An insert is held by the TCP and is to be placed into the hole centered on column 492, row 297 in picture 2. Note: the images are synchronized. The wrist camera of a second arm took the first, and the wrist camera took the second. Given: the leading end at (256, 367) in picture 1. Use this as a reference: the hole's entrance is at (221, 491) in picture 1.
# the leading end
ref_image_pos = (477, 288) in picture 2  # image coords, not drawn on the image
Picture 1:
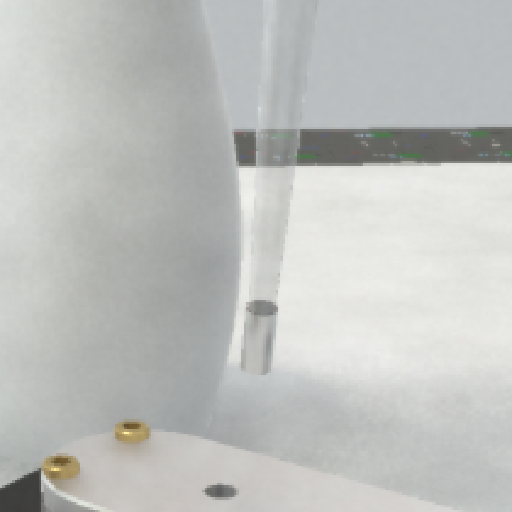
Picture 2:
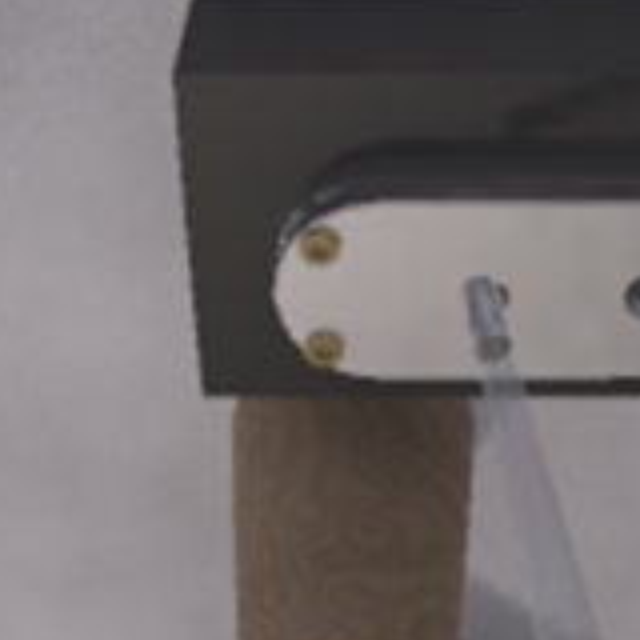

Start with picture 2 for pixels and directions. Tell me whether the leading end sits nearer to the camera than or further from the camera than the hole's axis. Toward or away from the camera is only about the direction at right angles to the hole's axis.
nearer
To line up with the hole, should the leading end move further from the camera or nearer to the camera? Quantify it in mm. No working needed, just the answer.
further, 11.2 mm
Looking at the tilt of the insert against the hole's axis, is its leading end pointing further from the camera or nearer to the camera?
nearer
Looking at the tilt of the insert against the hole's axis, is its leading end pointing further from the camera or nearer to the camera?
nearer
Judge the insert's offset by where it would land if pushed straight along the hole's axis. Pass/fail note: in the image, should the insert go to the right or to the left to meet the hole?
To the right
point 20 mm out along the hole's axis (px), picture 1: (224, 338)
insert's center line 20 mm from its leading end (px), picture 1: (269, 224)
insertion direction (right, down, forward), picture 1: [-0.02, 0.92, 0.39]
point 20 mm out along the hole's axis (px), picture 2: (500, 413)
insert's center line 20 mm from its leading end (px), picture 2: (515, 433)
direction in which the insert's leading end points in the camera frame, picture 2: [-0.21, -0.64, 0.74]
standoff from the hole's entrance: 12.6 mm
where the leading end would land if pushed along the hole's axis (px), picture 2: (474, 219)
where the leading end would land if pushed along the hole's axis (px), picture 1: (253, 458)
